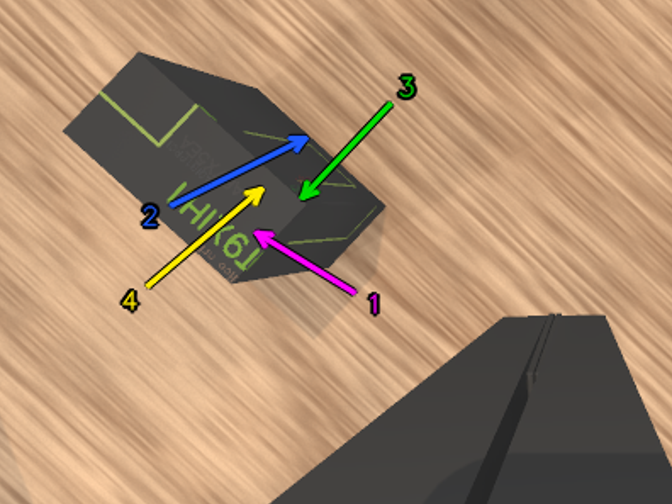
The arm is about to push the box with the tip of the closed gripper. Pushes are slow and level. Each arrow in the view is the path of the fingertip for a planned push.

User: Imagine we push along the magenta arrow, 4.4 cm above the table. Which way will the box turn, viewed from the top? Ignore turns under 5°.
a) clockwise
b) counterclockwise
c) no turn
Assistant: a
